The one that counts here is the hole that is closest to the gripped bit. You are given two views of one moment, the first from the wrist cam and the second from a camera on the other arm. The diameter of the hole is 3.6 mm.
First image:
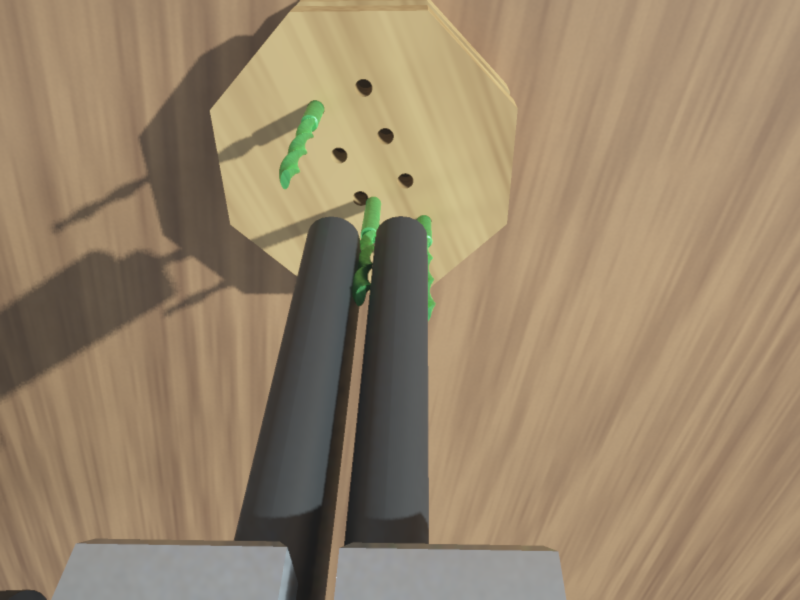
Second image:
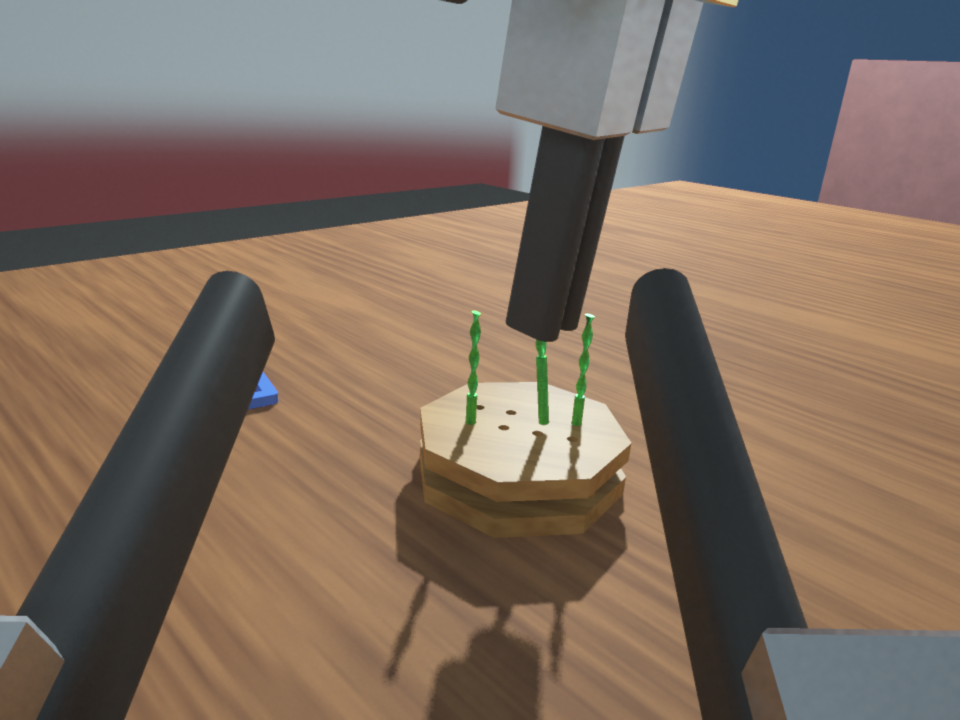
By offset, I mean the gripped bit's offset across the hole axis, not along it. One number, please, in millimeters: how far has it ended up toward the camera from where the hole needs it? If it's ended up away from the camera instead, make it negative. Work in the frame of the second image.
-2.6 mm
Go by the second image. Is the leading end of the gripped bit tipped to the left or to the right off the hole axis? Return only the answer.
right
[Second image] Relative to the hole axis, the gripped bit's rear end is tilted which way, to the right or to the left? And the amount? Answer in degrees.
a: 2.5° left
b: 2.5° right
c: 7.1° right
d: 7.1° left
d
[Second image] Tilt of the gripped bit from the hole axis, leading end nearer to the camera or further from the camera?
nearer
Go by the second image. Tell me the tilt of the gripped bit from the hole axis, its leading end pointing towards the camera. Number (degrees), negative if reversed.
5.2
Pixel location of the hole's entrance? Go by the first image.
(360, 198)
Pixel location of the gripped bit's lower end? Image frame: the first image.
(373, 203)
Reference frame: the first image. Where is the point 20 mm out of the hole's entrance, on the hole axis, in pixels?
(353, 241)
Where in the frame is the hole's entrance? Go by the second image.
(537, 433)
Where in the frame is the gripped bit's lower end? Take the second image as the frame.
(543, 423)
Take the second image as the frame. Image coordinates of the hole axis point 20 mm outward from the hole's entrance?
(543, 374)
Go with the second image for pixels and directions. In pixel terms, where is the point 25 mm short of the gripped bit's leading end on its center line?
(541, 346)
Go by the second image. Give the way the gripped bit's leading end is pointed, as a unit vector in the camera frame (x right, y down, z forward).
[0.06, 0.95, 0.29]
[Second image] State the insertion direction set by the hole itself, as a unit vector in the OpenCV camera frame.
[-0.05, 0.92, 0.39]
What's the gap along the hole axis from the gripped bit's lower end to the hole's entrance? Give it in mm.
2.3 mm
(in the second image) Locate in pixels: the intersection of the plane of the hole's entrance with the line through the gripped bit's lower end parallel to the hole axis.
(543, 430)
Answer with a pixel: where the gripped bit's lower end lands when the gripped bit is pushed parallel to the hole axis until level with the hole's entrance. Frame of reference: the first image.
(374, 199)
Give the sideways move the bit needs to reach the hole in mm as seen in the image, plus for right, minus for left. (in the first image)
-3.0 mm
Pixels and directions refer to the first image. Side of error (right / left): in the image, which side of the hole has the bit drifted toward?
Right
